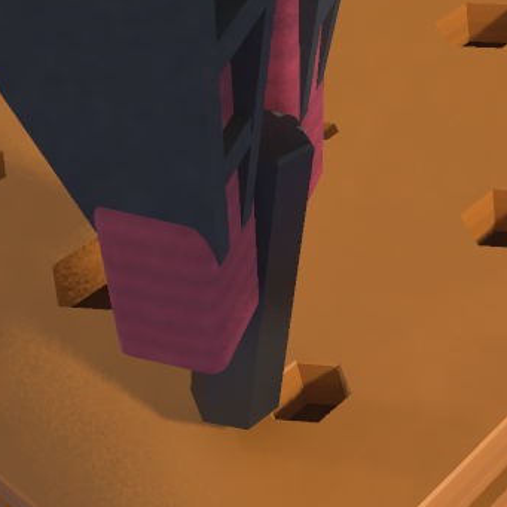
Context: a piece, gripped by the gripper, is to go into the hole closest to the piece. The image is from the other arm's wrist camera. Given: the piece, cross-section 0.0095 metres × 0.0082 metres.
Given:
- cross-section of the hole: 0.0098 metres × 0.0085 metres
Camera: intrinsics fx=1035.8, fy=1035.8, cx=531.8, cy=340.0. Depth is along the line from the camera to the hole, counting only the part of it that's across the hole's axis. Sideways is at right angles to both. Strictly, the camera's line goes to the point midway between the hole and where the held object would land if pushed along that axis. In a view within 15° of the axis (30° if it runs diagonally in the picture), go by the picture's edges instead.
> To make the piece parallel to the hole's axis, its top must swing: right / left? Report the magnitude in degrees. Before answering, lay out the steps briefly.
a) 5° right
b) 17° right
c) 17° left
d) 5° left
Bottom at [234, 400]
30 mm back along its center line: [256, 174]
If it were straight, that would be at [154, 178]
The difference has a component of 98.8 px right
At about 11.54 px/mm, that's 98.8 / 11.54 = 8.6 mm
Its top leans asin(8.6 / 30) = 17° that way, so its bottom points left
Answer: c
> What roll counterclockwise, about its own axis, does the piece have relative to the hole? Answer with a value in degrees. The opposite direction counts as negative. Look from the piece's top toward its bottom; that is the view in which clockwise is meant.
6
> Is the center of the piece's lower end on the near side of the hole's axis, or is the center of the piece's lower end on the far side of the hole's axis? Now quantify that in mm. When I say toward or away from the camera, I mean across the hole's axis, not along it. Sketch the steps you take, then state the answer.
Bottom at [234, 400], hole at [306, 390]
Gap along the axis ≈ 2.3 mm
Pushed straight in, it lands at [239, 414]
Its miss has a component of 3.1 px to the near side
Scale that way ≈ 6.49 px/mm
Offset = 3.1 / 6.49 = 0.5 mm
Answer: 0.5 mm to the near side
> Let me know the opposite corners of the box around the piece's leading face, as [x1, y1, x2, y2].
[191, 371, 276, 431]
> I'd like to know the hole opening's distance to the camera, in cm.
12.0 cm
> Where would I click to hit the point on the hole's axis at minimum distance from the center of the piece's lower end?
[302, 376]
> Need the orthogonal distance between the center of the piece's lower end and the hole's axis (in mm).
7.7
